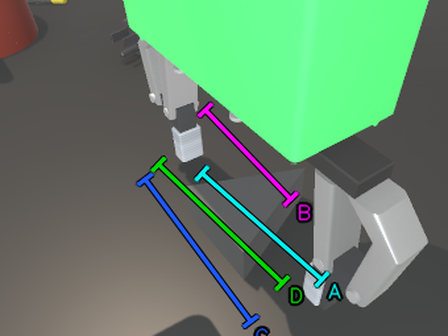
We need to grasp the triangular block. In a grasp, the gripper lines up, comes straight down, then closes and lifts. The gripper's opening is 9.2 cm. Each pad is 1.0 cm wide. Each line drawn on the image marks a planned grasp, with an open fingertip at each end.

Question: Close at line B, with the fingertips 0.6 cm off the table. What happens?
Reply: A finger hits the triangular block on the way in.
